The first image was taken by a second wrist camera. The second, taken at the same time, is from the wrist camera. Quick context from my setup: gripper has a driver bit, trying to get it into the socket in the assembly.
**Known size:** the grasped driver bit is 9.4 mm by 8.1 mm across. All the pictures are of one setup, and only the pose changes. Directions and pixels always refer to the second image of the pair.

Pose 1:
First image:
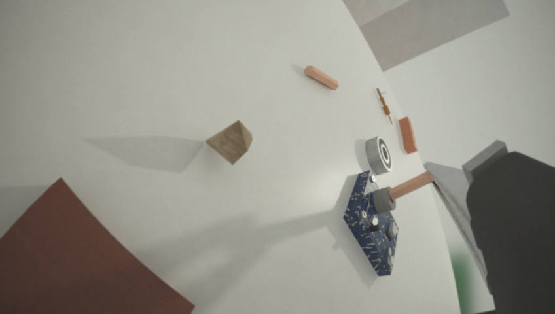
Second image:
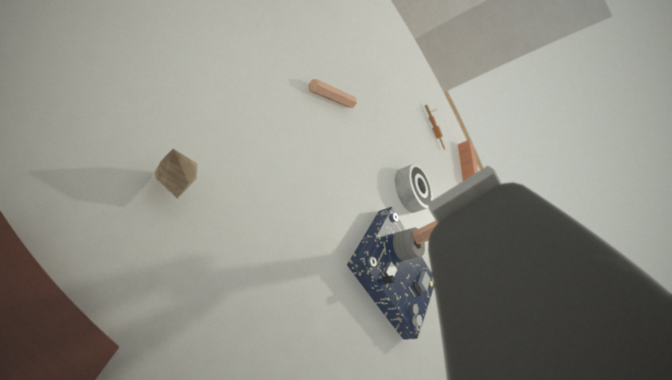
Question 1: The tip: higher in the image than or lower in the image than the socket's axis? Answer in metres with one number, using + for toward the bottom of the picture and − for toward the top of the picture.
-0.0026

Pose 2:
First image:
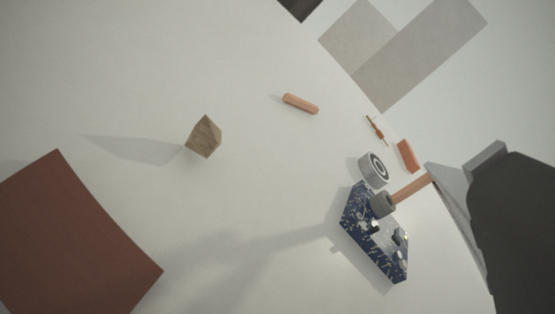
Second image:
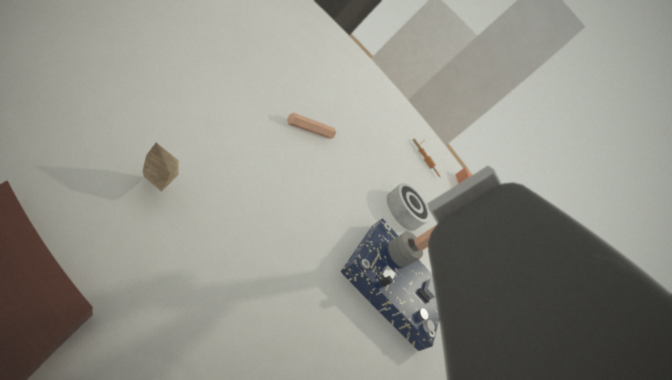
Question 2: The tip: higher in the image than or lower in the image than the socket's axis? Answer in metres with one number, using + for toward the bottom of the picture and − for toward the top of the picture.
+0.0017

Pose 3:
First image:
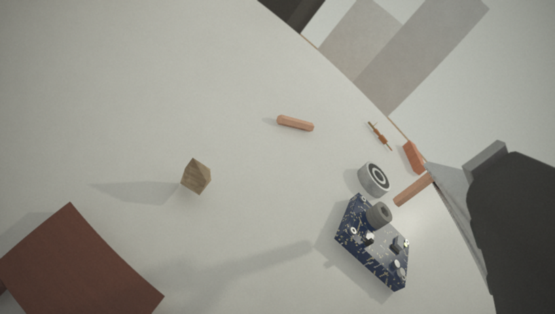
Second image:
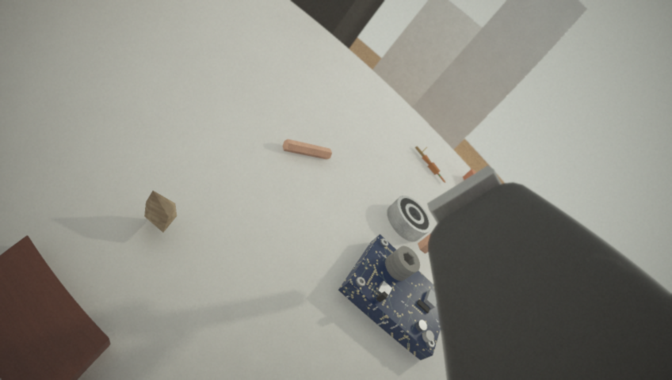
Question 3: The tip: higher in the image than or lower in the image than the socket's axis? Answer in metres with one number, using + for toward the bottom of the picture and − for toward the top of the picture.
-0.0005

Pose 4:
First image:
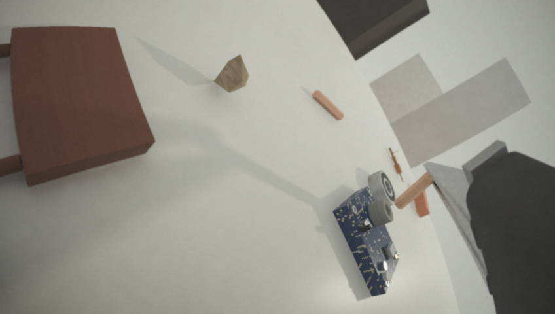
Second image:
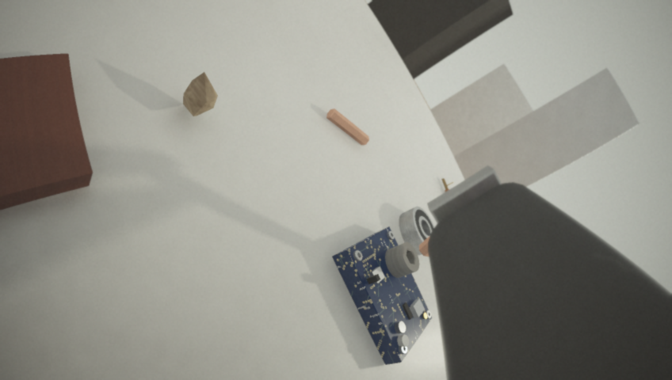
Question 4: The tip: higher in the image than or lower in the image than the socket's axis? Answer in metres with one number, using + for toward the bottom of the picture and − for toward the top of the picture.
-0.0002
